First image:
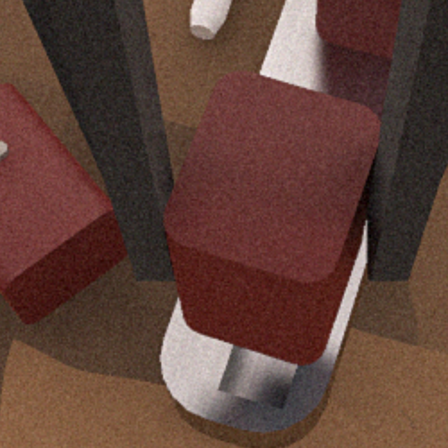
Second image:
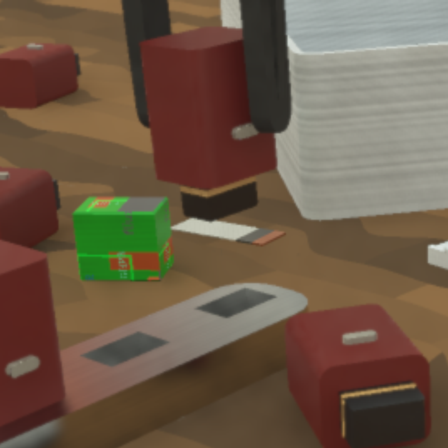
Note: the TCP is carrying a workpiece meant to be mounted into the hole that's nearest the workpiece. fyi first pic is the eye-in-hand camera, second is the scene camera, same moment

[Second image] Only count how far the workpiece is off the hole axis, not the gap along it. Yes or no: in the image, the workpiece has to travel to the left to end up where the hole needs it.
No
